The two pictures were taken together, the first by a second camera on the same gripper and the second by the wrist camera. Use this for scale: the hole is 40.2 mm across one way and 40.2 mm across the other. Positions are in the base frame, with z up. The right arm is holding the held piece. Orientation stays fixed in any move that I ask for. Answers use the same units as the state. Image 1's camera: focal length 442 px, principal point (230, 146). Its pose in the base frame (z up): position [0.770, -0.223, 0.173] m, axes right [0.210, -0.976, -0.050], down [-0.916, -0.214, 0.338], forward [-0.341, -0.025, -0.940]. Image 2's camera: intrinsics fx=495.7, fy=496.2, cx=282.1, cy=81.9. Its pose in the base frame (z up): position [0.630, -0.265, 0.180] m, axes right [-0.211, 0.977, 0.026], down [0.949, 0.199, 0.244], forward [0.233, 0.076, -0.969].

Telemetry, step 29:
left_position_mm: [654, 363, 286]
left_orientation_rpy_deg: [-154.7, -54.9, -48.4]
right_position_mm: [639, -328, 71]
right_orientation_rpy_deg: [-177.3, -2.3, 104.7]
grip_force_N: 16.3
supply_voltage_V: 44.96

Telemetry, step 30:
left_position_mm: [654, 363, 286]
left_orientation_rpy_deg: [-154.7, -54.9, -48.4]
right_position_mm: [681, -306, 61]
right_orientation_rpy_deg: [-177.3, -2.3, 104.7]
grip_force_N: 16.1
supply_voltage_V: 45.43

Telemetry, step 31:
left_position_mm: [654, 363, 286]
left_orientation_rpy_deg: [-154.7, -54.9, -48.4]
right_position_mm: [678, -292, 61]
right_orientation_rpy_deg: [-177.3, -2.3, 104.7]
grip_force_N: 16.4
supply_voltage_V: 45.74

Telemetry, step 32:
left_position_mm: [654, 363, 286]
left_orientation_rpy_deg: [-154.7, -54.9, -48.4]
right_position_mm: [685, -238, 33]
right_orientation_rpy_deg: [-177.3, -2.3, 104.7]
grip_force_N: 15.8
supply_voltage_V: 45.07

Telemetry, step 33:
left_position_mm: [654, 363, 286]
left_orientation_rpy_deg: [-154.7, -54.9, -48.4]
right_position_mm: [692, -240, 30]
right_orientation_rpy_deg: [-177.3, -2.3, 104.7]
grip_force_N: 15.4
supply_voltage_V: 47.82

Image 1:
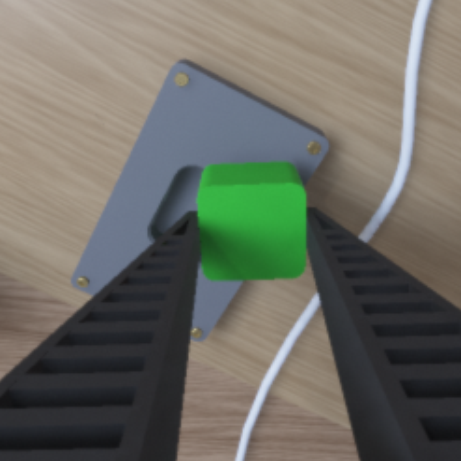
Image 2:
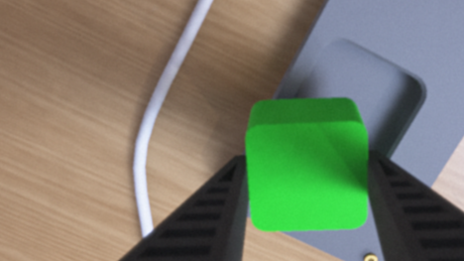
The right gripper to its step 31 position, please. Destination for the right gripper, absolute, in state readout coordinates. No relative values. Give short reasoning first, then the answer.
Now at [692, -240, 30]
Move by [-14, -52, 31]
x: 692 - 14 = 678
y: -240 - 52 = -292
z: 30 + 31 = 61
Answer: [678, -292, 61]
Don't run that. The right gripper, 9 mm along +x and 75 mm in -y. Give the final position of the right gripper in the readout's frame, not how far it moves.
[701, -315, 30]
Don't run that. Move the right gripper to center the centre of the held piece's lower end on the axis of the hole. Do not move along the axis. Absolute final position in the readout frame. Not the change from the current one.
[677, -225, 30]
